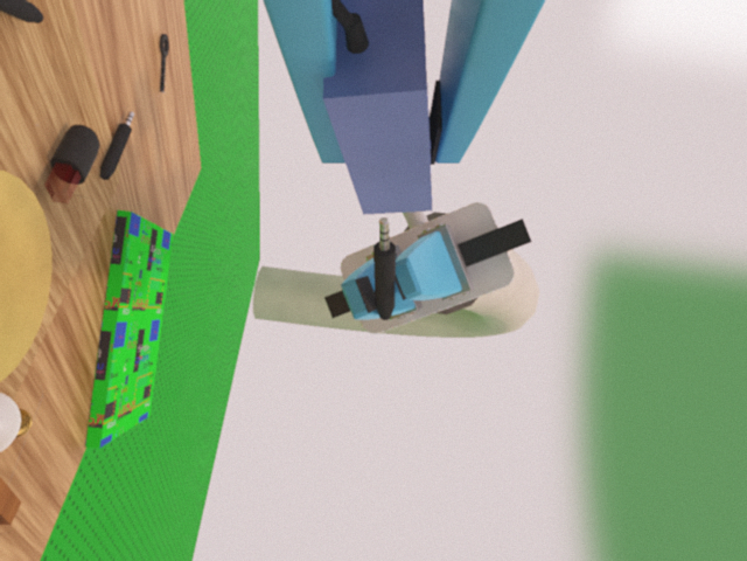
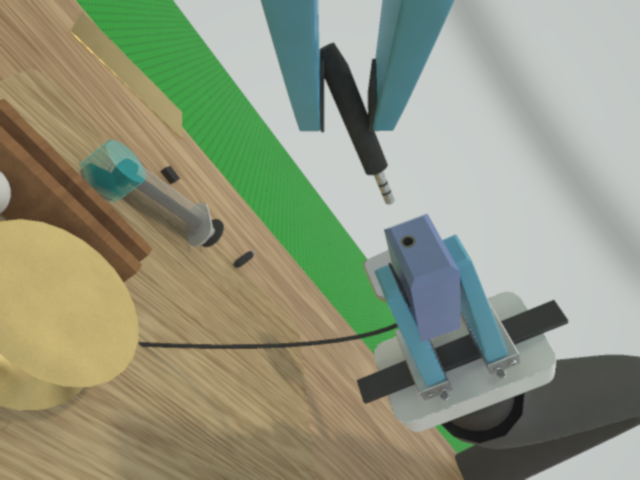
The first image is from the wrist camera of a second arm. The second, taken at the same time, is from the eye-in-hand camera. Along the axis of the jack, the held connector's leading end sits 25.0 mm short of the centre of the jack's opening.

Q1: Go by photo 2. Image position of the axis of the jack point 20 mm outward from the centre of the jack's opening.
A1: (402, 209)
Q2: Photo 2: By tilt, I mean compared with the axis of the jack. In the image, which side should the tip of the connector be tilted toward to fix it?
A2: Left
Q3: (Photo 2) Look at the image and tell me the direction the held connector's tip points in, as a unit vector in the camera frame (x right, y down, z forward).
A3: [0.41, 0.76, 0.51]
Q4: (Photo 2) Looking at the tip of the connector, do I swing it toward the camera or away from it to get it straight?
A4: Away
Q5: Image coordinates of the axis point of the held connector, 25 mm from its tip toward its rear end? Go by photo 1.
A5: (384, 268)
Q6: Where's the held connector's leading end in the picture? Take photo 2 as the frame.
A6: (390, 202)
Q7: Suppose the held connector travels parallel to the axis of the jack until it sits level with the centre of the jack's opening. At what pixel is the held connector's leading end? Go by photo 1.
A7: (374, 183)
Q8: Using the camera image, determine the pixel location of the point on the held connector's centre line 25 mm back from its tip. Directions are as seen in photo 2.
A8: (364, 139)
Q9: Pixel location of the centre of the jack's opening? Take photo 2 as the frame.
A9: (407, 241)
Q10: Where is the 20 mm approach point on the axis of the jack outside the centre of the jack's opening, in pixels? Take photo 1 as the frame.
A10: (393, 210)
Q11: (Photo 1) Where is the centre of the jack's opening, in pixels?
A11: (386, 180)
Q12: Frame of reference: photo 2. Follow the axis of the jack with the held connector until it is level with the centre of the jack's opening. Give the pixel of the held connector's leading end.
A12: (398, 243)
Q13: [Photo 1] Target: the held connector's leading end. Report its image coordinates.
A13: (384, 219)
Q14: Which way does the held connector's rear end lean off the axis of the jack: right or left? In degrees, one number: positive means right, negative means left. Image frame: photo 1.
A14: -10
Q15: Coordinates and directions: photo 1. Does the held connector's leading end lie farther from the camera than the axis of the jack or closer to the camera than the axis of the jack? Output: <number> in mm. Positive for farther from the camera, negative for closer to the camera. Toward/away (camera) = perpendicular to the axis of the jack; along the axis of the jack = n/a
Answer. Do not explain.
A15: 0.0
